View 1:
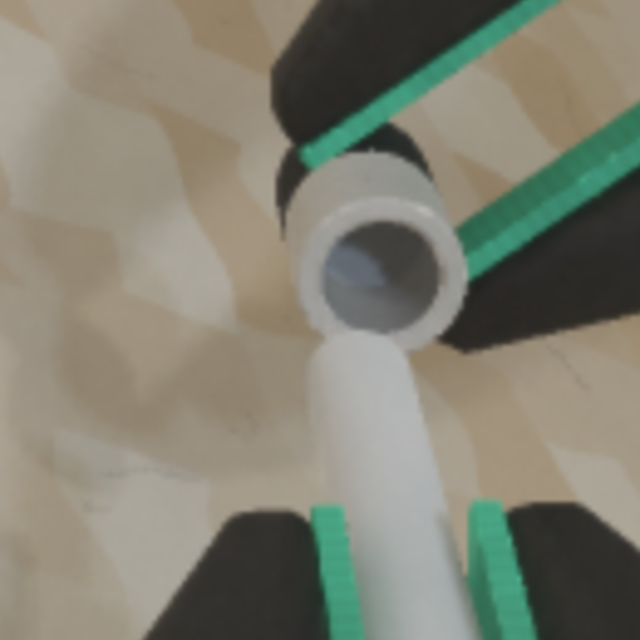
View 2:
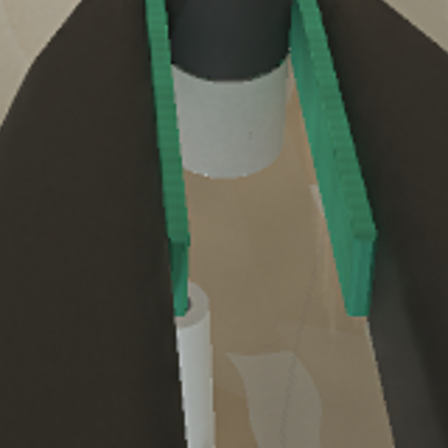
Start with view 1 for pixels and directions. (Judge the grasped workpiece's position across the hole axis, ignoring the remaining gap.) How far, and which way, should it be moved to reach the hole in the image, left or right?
3.6 mm right
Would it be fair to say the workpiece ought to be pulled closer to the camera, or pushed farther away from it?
pushed
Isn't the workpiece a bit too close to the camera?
Yes
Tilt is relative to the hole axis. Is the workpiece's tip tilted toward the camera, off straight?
Yes.
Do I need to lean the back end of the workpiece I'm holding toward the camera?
Yes.
